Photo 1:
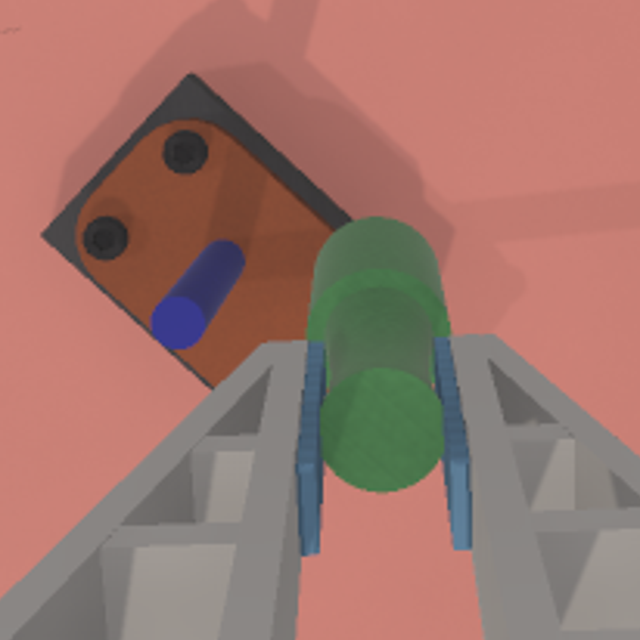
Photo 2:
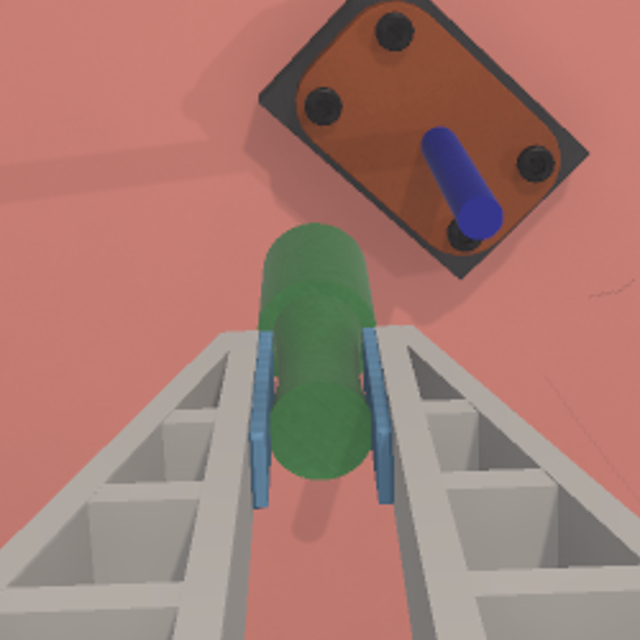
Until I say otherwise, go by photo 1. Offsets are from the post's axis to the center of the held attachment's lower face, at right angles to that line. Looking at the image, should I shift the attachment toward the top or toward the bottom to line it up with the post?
Shift it toward the bottom of the image.

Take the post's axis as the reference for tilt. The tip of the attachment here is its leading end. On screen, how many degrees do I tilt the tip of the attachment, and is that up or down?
3.2°, down

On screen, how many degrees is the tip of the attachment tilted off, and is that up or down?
3.2°, up

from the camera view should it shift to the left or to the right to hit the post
to the left

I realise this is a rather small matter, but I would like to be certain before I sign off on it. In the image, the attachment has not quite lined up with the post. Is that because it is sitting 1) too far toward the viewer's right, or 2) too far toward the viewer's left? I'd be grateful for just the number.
1

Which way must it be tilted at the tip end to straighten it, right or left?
right
